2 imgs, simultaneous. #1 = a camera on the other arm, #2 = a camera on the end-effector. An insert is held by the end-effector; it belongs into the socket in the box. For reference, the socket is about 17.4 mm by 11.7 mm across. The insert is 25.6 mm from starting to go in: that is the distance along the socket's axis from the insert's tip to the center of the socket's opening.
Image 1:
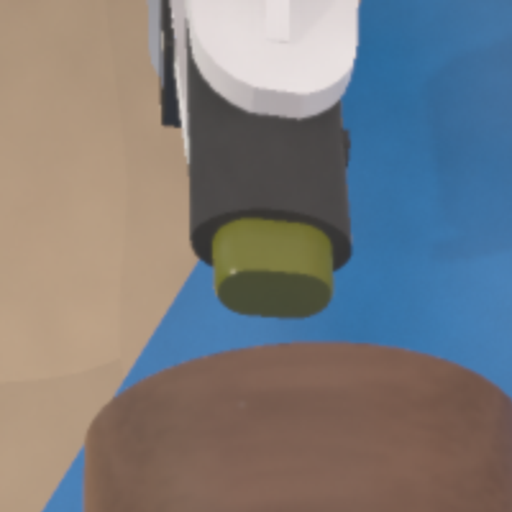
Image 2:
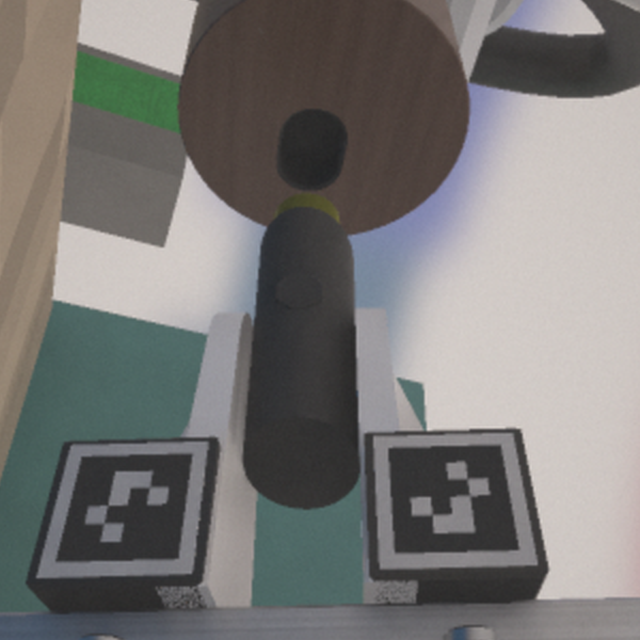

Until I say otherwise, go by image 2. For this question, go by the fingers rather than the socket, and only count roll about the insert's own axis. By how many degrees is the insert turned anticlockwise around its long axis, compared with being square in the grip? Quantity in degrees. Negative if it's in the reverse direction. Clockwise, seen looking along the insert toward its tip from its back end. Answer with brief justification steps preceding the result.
Across its tip, its midline runs from (277, 231) to (338, 229)
Square in the fingers, that would run from (277, 231) to (338, 229)
So it's rolled about 0°
So: 0
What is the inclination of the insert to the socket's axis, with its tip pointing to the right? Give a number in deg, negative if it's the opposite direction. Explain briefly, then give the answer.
Tip at (308, 230)
30 mm back along its center line: (304, 370)
If it were straight, that would be at (307, 371)
The difference has a component of 3.1 px to the left
At about 7.06 px/mm, that's 3.1 / 7.06 = 0.4 mm
Its back end leans asin(0.4 / 30) = 1° that way, so its tip points to the right
So: 1
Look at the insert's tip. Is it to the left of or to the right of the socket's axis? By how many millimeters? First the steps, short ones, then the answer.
Tip at (308, 230), socket at (311, 151)
Gap along the axis ≈ 25.6 mm
Pushed straight in, it lands at (308, 141)
Its miss has a component of 3.0 px to the left
Scale that way ≈ 5.24 px/mm
Offset = 3.0 / 5.24 = 0.6 mm
So: left, 0.6 mm
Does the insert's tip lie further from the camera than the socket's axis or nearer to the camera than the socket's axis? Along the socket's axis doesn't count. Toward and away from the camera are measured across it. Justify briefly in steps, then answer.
Image 2: tip at (308, 230), socket at (311, 151)
Image 1: tip at (274, 295), socket at (265, 466)
Let g be the gap along the axis, d the offset away from image 2's camera, and s the offset to the right in image 2
s ≈ -0.6 mm
In image 2 it looks 12.7 mm out along the axis: 0.57 g + 0.82 d = 12.7
In image 1 it looks 23.0 mm out along the axis: 0.91 g + 0.03 d + 0.41 s = 23.0
Solving: g = 25.6 mm, d = -2.3 mm
So: nearer
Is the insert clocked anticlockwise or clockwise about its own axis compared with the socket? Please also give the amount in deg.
anticlockwise, 12°
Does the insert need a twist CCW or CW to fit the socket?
It needs a 12° twist CW.
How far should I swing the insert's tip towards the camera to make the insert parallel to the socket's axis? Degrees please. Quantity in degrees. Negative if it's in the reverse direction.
0
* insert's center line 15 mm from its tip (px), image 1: (270, 203)
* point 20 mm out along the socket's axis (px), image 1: (259, 328)
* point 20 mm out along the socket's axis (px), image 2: (311, 220)
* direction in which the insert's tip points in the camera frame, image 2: [-0.01, -0.77, 0.63]
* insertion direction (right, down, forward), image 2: [-0.03, -0.78, 0.63]
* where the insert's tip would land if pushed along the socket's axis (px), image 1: (283, 468)
